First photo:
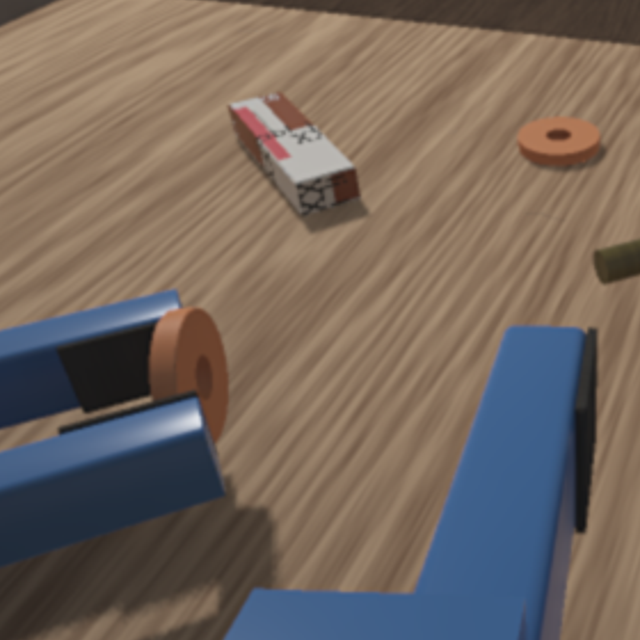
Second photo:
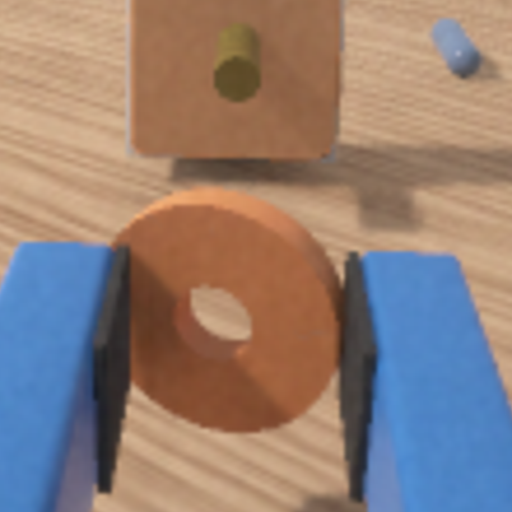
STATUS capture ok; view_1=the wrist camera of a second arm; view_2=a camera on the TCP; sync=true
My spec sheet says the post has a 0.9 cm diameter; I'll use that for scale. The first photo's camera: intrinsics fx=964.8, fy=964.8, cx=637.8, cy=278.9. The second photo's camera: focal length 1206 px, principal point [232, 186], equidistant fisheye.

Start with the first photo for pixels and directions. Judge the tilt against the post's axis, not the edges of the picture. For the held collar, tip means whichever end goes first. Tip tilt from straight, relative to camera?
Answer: 17° toward the camera.

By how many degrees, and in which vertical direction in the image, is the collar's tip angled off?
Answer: 10° down

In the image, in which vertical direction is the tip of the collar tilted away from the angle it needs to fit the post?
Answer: Down

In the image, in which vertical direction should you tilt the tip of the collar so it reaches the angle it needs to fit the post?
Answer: Up
